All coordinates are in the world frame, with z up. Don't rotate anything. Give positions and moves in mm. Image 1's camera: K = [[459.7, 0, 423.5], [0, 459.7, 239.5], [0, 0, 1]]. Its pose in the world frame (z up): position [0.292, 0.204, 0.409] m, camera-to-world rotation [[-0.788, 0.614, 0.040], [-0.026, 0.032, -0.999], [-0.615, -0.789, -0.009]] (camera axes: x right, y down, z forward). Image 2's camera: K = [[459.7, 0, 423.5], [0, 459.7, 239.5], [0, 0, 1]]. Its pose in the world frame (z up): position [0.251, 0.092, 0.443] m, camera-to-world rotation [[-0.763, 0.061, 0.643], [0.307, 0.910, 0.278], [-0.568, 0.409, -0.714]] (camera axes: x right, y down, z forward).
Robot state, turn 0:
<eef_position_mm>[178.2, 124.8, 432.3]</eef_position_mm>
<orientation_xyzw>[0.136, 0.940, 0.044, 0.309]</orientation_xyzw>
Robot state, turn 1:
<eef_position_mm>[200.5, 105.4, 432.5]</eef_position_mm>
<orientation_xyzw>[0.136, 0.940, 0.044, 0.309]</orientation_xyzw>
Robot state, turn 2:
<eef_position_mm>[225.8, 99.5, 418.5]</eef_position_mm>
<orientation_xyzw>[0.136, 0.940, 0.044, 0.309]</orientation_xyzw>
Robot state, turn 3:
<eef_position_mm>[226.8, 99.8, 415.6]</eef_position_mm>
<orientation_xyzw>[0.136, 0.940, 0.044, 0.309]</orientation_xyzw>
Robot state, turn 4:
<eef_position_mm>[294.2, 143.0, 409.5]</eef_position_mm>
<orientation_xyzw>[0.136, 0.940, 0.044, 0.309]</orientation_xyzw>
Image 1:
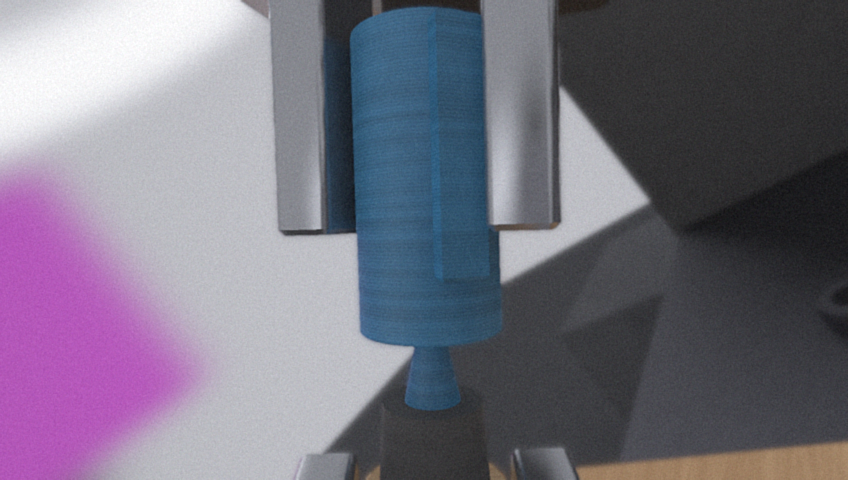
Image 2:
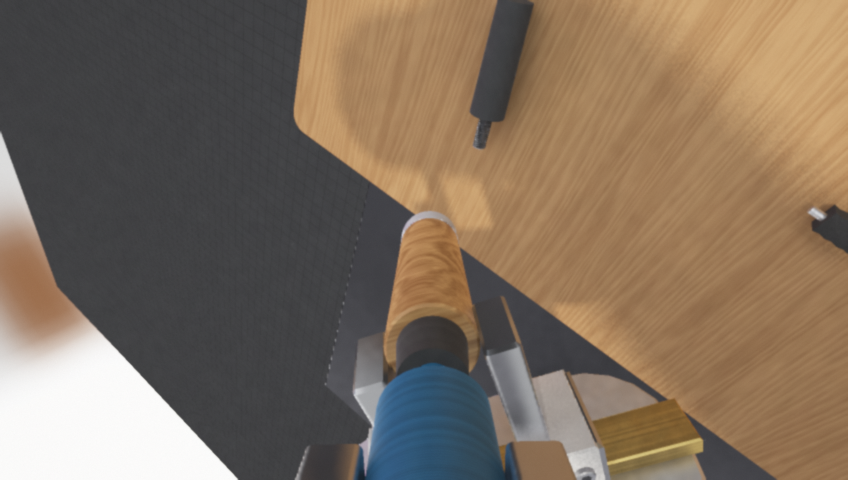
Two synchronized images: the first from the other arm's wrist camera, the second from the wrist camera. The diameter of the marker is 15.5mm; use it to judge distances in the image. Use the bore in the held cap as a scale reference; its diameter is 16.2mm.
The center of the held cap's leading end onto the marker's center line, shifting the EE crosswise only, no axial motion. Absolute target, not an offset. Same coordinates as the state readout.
[294.2, 143.0, 409.5]
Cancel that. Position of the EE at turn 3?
[226.8, 99.8, 415.6]
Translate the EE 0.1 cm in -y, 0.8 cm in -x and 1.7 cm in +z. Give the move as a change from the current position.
[-8.0, -1.0, 17.0]
